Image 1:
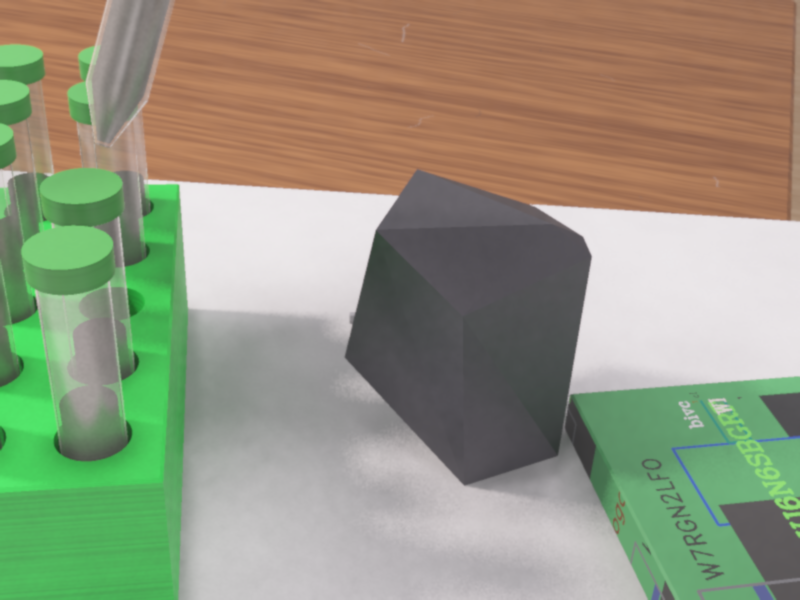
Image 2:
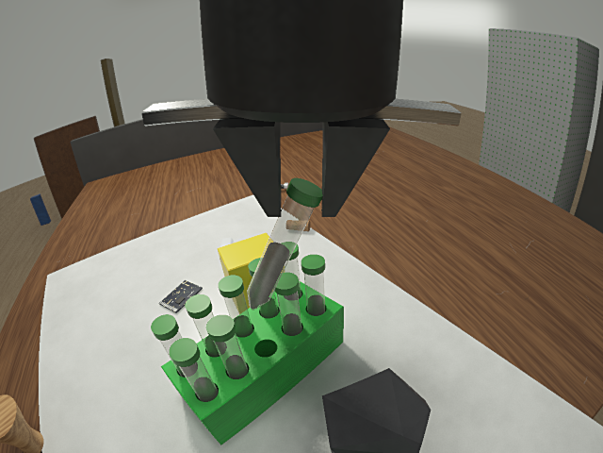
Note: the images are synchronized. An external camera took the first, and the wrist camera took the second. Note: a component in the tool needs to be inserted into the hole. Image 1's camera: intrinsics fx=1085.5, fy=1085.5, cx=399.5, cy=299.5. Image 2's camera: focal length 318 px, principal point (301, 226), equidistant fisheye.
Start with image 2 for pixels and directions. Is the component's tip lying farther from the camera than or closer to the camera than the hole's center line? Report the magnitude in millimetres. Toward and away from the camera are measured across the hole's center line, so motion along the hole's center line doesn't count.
3.6 mm closer

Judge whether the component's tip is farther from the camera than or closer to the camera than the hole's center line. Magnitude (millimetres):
3.6 mm closer

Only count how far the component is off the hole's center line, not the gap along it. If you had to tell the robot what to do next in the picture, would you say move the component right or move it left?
I'd say move it right.

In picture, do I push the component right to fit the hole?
Yes

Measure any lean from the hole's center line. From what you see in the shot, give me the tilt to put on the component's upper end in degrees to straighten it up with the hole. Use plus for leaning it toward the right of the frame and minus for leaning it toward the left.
-26°

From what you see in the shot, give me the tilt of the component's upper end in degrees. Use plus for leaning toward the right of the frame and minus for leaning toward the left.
26°
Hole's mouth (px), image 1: (112, 303)
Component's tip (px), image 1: (102, 145)
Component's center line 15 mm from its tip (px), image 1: (120, 77)
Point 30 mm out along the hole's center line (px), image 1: (99, 190)
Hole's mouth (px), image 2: (265, 348)
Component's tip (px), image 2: (252, 308)
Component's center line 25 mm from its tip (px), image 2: (266, 276)
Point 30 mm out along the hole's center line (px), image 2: (258, 318)
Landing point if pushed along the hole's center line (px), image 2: (264, 352)
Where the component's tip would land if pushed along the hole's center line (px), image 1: (120, 311)

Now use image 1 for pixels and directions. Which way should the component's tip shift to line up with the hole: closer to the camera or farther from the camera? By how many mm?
3.7 mm farther

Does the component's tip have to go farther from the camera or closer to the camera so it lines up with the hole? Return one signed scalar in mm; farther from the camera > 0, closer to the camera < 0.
3.7
